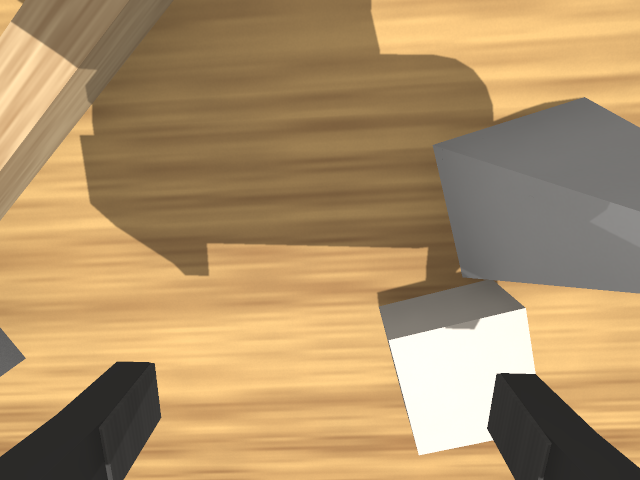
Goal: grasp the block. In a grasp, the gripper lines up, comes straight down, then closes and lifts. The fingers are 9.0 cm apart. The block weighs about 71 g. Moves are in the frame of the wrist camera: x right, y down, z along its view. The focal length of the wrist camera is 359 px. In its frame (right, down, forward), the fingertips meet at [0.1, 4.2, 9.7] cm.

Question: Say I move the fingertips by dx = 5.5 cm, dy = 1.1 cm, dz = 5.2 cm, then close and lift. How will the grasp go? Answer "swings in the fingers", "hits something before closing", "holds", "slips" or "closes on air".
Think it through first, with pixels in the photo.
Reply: Open fingertips: [347, 364] and [564, 370]
Their height above the table: 1.7 cm
Way in: clear.
The fingers overlap it by 1.1 cm from their tips.
Width at the pads: 5.7 cm
Once gripped, the pads press on it about 15° from head-on.
Weight: about 71 g
Center of mass: [456, 364], 0.1 cm horizontally from the middle of where it's gripped
The pads can hold that.
Answer: holds
